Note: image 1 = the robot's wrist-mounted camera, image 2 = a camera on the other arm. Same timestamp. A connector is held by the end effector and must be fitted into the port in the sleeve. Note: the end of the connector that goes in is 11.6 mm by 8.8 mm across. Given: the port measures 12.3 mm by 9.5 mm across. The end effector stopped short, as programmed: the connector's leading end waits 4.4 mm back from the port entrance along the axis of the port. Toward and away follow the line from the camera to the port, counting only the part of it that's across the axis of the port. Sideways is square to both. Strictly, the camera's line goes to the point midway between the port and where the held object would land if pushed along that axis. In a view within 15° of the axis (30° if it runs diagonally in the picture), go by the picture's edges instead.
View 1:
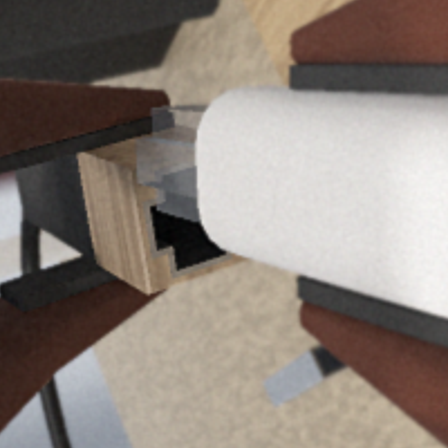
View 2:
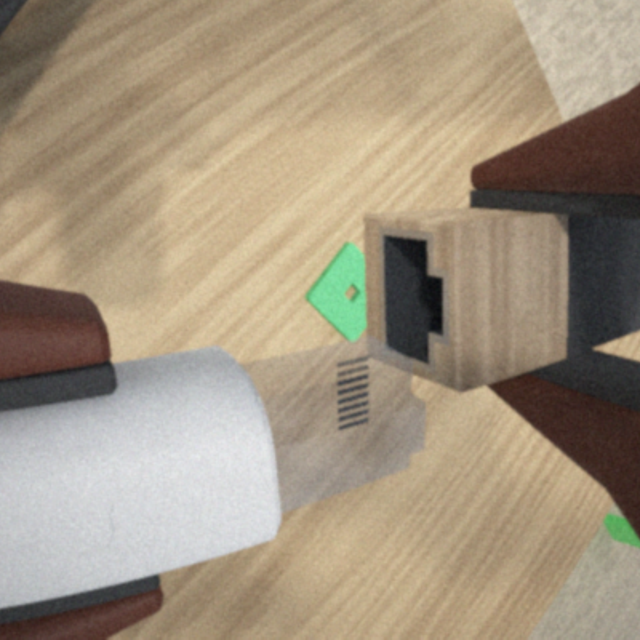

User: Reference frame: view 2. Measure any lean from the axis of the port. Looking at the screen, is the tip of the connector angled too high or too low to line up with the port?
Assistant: Too high
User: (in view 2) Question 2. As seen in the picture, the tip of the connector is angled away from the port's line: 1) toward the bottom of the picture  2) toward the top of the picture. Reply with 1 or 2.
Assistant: 2
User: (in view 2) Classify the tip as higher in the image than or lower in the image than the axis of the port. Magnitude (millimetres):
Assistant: Lower, 9.6 mm
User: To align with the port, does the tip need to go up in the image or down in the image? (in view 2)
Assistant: Up
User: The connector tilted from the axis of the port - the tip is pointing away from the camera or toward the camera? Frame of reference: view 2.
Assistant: Toward
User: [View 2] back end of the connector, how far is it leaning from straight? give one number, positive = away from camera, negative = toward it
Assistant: +2°
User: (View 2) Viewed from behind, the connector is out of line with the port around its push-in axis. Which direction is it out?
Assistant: Clockwise
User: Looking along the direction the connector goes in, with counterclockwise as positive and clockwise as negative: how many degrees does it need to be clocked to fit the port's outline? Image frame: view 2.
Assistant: 8°
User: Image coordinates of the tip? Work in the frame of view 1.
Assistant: (178, 156)
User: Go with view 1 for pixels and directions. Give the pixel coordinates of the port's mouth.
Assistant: (194, 216)
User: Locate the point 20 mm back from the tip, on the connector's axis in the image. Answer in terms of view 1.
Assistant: (282, 174)
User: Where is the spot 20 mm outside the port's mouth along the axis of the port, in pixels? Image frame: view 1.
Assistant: (290, 252)
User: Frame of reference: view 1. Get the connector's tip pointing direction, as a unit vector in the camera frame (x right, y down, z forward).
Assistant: [-0.56, 0.00, 0.83]
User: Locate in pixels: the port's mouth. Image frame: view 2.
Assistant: (405, 298)
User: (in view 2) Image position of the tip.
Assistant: (391, 401)
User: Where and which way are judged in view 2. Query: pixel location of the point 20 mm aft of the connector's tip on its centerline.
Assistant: (189, 456)
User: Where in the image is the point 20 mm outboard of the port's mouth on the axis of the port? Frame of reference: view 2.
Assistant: (215, 325)
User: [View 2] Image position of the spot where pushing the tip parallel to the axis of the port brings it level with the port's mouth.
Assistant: (427, 391)
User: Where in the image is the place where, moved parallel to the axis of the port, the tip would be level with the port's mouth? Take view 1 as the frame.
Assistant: (160, 151)
